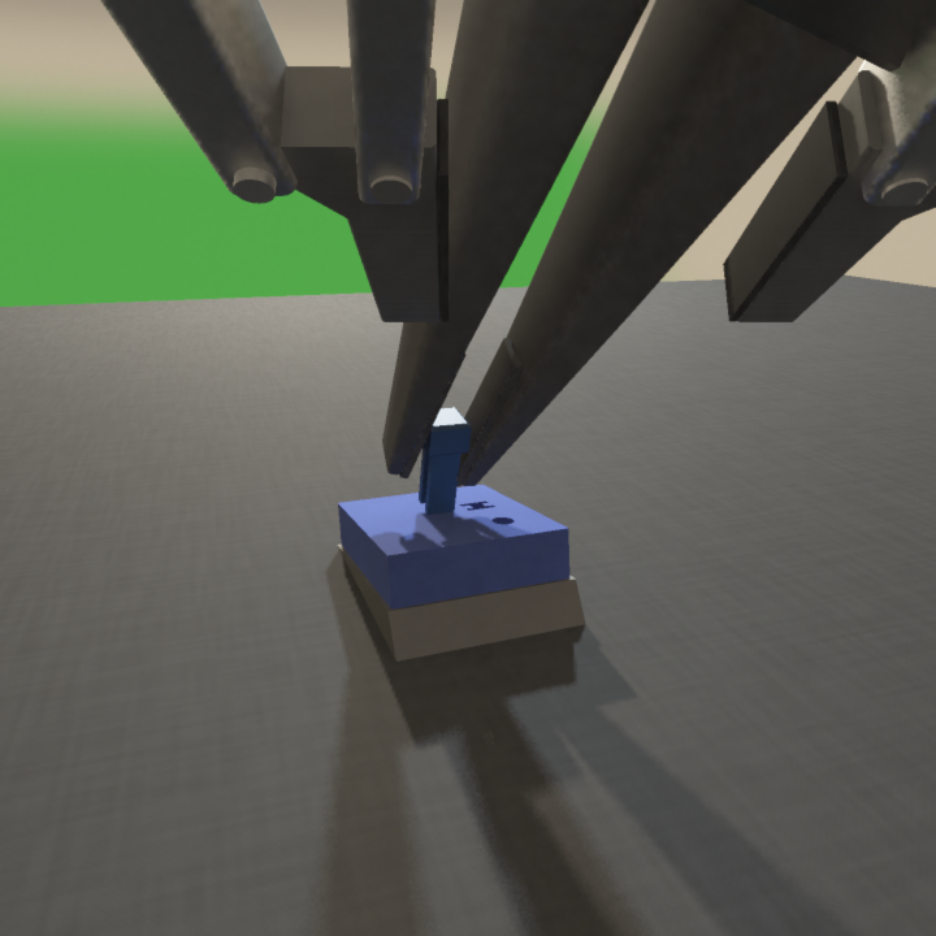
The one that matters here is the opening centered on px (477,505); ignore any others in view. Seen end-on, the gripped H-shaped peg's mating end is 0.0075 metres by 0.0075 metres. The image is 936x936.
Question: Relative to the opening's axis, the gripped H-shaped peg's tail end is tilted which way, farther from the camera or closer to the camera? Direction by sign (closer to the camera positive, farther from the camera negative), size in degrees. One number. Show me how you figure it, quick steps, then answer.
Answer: If it were straight, the gripped H-shaped peg would be seen about 77° from end-on
It's seen about 57° from end-on
Its tail end leans 77 - 57 = 20° closer to the camera, so its tip points farther from the camera
=> 20
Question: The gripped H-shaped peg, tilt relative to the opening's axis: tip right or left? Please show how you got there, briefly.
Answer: Tip at (436, 505)
20 mm back along its center line: (442, 439)
If it were straight, that would be at (431, 430)
The difference has a component of 10.9 px right
At about 3.9 px/mm, that's 10.9 / 3.9 = 2.8 mm
Its tail end leans asin(2.8 / 20) = 8° that way, so its tip points left
=> left
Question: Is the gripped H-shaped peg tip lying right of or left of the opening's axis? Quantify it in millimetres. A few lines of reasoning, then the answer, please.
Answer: Tip at (436, 505), opening at (477, 505)
Gap along the axis ≈ 1.6 mm
Pushed straight in, it lands at (436, 511)
Its miss has a component of 41.2 px left
Scale that way ≈ 3.74 px/mm
Offset = 41.2 / 3.74 = 11.0 mm
=> left, 11.0 mm
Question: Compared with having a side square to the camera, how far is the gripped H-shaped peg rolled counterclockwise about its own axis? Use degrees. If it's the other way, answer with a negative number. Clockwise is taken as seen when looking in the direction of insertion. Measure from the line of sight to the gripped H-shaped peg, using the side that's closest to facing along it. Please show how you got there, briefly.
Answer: Across its tip, its midline runs from (422, 507) to (449, 503)
Square to the camera, that would run from (422, 504) to (450, 506)
So it's rolled about 23° counterclockwise
=> 23
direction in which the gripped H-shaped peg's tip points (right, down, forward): [-0.10, 0.86, 0.50]
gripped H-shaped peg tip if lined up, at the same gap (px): (477, 500)
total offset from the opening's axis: 11.5 mm
